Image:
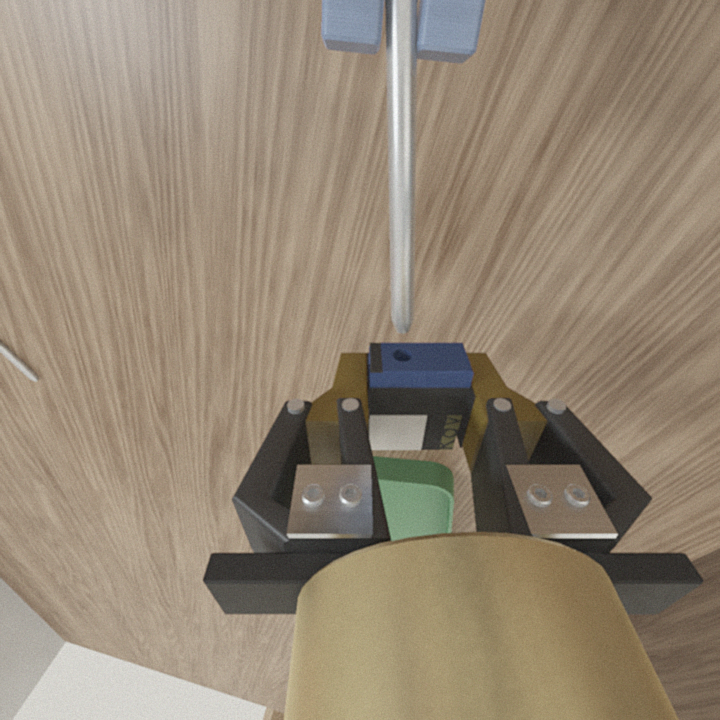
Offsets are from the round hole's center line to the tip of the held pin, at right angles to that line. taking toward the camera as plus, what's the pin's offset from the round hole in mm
+10 mm

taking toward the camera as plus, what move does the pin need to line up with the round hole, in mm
-10 mm

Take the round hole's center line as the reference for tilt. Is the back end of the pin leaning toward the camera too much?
No

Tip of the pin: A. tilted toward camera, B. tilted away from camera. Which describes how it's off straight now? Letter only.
A

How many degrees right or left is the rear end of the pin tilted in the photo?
5° left.

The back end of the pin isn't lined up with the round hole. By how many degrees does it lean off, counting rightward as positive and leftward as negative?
-5°
